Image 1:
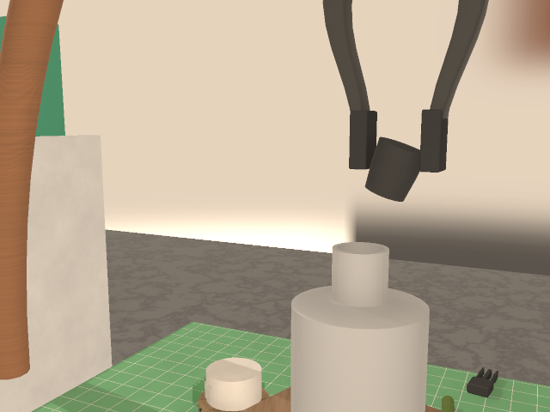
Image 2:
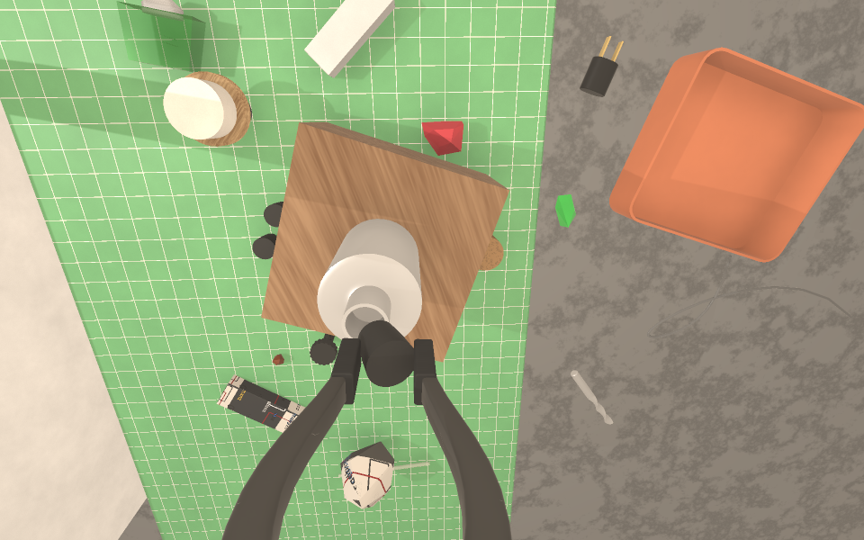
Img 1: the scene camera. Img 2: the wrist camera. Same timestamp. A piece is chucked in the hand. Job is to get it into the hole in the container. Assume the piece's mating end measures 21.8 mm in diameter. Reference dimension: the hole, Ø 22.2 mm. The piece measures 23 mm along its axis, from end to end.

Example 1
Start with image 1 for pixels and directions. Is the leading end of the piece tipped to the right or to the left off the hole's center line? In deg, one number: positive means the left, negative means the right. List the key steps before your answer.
Leading end at x=384, y=193
20 mm back along its center line: x=400, y=153
If it were straight, that would be at x=385, y=150
The difference has a component of 14.9 px to the right
At about 2.23 px/mm, that's 14.9 / 2.23 = 6.7 mm
Its rear end leans asin(6.7 / 20) = 20° that way, so its leading end points to the left
Final answer: +20
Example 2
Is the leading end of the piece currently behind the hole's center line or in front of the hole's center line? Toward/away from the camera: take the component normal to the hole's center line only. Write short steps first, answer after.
Image 1: leading end at x=384, y=193, hole at x=360, y=247
Image 2: leading end at x=376, y=337, hole at x=365, y=325
Let g be the gap along the axis, d the offset away from image 1's camera, and s the offset to the right in image 1
s ≈ 10.3 mm
In image 1 it looks 25.9 mm out along the axis: 0.98 g + 0.22 d = 25.9
In image 2 it looks 5.1 mm out along the axis: 0.5 g - 0.75 d - 0.43 s = 5.1
Solving: g = 25.5 mm, d = 4.3 mm
Final answer: behind
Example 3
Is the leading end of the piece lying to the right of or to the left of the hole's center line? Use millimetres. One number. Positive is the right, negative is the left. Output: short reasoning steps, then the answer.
Leading end at x=384, y=193, hole at x=360, y=247
Gap along the axis ≈ 25.6 mm
Pushed straight in, it lands at x=382, y=246
Its miss has a component of 22.2 px to the right
Scale that way ≈ 2.16 px/mm
Offset = 22.2 / 2.16 = 10.3 mm
Final answer: +10.3
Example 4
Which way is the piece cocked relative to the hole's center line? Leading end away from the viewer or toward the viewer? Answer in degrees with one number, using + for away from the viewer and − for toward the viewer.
+6
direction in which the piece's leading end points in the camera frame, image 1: [-0.31, 0.90, 0.30]
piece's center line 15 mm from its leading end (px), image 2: x=386, y=354
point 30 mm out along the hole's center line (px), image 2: x=358, y=355
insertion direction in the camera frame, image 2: [-0.04, -0.35, 0.94]
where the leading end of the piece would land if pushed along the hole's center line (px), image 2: x=380, y=313
